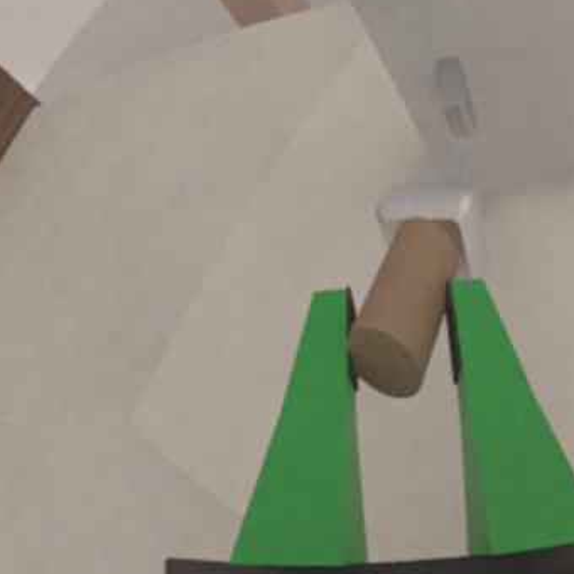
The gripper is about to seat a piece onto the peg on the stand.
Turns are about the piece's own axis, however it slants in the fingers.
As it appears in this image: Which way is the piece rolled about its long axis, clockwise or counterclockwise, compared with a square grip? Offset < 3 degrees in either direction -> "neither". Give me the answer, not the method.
counterclockwise

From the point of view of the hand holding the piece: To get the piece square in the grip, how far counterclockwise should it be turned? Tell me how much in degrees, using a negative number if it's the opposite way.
-12

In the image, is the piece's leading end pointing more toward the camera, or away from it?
away
